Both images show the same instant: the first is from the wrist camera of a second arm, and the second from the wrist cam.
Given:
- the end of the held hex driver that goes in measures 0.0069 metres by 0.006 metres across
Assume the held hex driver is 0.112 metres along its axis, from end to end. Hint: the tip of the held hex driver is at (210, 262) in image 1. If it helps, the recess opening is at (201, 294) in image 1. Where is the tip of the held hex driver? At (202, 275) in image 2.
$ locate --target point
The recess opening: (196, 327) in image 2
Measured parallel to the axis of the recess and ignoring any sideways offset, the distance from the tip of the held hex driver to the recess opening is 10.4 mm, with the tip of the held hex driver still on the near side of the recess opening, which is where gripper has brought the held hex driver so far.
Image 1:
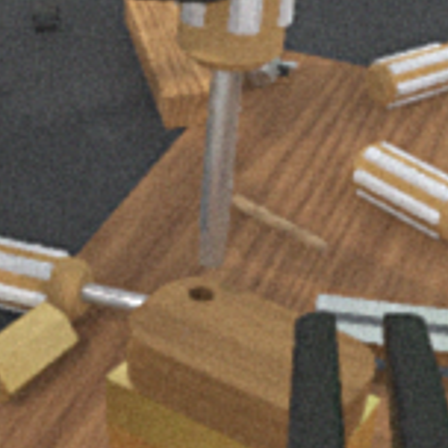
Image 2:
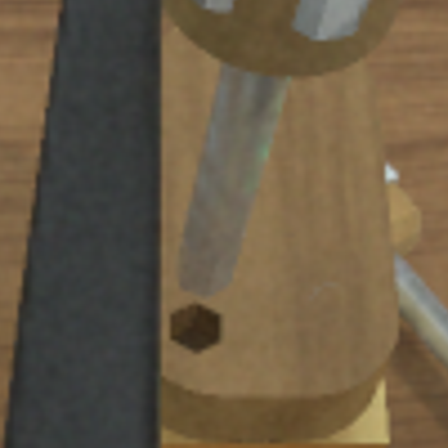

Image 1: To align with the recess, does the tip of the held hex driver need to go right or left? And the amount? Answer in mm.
left, 1.6 mm

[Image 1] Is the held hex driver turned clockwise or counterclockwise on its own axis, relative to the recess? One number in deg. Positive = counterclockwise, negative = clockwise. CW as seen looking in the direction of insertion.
6

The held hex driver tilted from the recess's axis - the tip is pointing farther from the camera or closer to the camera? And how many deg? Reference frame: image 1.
farther, 3°

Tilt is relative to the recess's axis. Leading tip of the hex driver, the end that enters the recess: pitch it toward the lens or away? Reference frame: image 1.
Toward the lens
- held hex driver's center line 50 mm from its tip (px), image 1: (227, 71)
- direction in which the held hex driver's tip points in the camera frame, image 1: [-0.11, 0.85, 0.52]
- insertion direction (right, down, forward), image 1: [-0.13, 0.87, 0.47]
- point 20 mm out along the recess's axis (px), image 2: (207, 250)
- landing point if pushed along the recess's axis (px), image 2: (196, 314)
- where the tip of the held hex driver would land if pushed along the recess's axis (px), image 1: (207, 297)
